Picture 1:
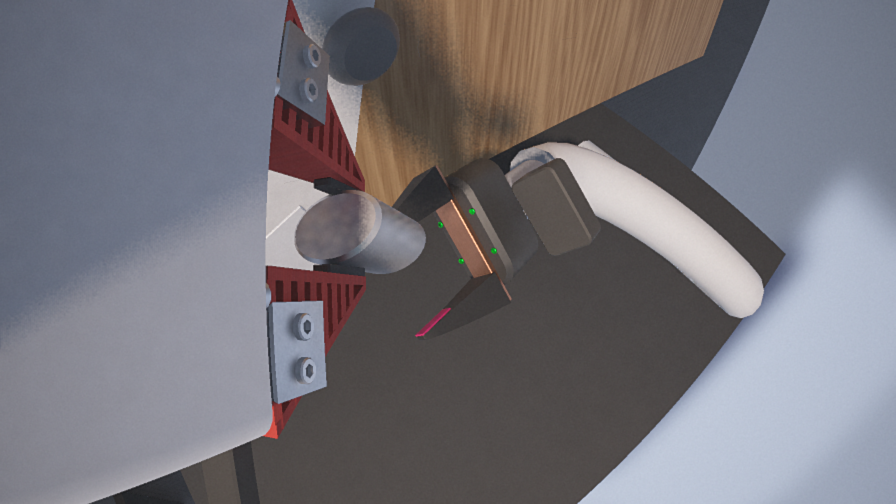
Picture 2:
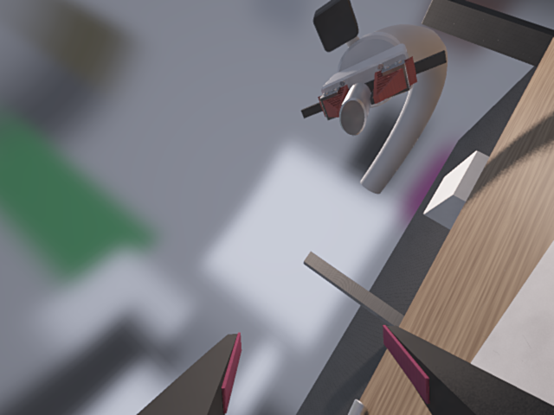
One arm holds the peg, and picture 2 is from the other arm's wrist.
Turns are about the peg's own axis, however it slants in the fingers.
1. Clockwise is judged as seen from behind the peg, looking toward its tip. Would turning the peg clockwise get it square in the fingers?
yes
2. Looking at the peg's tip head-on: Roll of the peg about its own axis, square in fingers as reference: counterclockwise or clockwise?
clockwise
